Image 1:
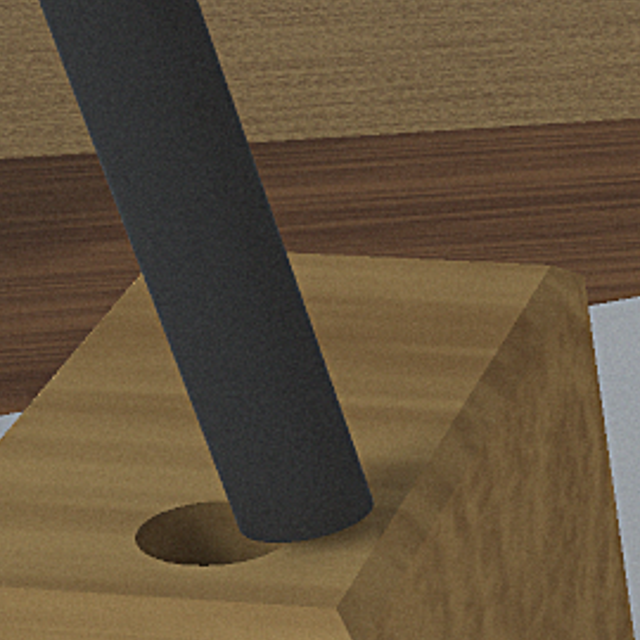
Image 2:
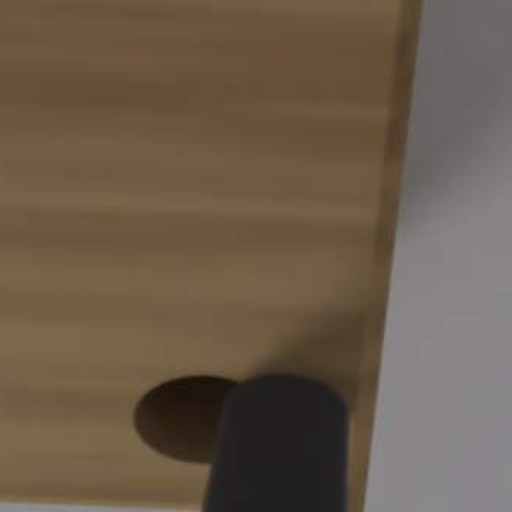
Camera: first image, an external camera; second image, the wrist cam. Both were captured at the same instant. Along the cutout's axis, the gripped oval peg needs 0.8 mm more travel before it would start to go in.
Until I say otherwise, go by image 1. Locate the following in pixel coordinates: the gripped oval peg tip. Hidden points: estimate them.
[306, 515]
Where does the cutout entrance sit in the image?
[214, 532]
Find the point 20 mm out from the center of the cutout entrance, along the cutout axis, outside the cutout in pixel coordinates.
[154, 259]
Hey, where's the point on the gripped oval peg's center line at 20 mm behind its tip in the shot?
[207, 243]
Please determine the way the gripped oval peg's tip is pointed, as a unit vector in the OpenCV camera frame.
[0.17, 0.85, 0.50]
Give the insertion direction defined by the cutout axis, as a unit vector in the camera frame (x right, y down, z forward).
[0.03, 0.85, 0.52]
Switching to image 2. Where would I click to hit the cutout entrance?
[204, 420]
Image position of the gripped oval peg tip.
[286, 411]
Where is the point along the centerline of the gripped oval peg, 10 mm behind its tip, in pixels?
[276, 495]
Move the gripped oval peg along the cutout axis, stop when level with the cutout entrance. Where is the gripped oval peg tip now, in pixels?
[285, 405]
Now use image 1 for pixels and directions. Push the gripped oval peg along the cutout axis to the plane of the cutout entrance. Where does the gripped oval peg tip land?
[308, 525]
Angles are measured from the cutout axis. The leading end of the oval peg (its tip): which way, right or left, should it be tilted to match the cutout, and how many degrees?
Left, 7°
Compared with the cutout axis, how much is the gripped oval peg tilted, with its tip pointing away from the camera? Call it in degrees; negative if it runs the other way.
-3
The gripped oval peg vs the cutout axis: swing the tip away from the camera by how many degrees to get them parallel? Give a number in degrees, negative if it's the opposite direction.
3
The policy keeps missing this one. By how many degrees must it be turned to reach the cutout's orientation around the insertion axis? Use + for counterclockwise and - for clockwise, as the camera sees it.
-3°
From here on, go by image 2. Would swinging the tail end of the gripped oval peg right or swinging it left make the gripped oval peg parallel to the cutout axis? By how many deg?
8° right
